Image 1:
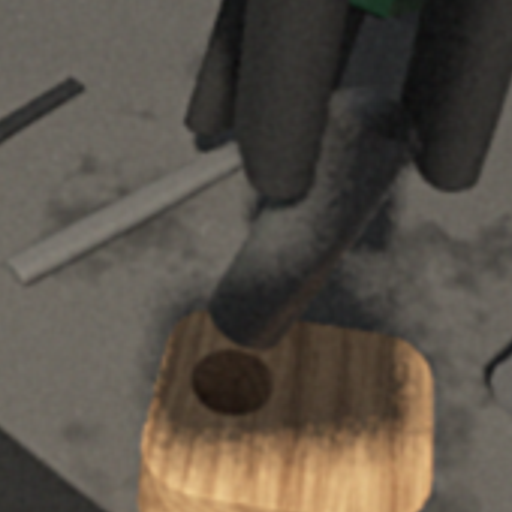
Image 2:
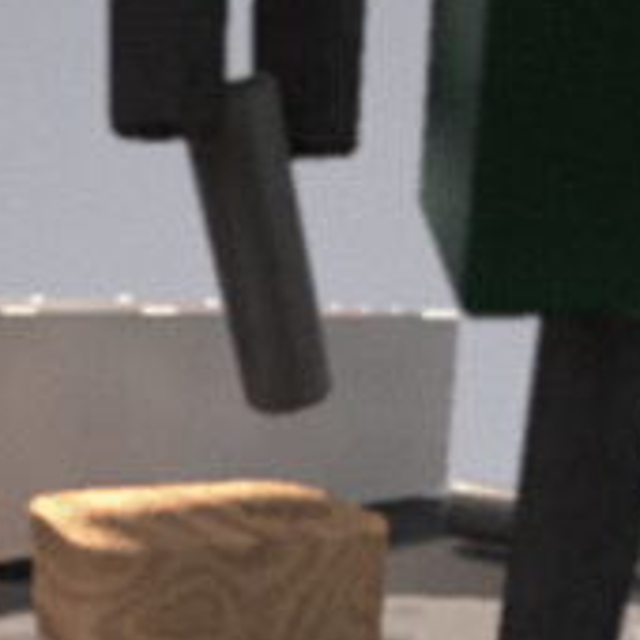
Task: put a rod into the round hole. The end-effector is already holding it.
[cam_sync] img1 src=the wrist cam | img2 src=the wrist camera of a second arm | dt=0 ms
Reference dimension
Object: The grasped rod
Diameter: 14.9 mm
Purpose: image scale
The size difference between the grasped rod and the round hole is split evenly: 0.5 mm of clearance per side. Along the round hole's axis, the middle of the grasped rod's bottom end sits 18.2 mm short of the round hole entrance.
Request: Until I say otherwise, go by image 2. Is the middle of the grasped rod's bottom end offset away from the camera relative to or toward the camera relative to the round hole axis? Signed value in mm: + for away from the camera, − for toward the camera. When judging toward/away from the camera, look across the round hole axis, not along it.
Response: 0
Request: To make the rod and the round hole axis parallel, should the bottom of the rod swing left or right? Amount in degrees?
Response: left, 14°
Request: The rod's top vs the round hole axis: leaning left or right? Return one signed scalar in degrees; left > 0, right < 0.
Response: 14
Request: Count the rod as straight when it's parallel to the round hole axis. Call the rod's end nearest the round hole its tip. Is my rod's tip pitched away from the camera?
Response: Yes.
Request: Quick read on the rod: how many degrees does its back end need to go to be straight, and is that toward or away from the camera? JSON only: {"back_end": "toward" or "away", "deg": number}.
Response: {"back_end": "away", "deg": 11}
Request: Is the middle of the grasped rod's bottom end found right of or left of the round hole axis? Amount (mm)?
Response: 0 mm
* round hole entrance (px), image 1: [232, 381]
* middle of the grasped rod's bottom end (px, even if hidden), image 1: [243, 321]
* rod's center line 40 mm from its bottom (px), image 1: [355, 154]
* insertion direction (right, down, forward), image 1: [0.00, 0.79, 0.61]
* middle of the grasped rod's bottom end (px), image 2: [291, 401]
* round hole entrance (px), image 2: [285, 510]
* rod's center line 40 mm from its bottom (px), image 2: [235, 140]
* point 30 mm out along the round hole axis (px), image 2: [292, 327]
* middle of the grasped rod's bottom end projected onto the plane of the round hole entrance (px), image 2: [287, 510]
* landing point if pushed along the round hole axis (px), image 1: [231, 381]
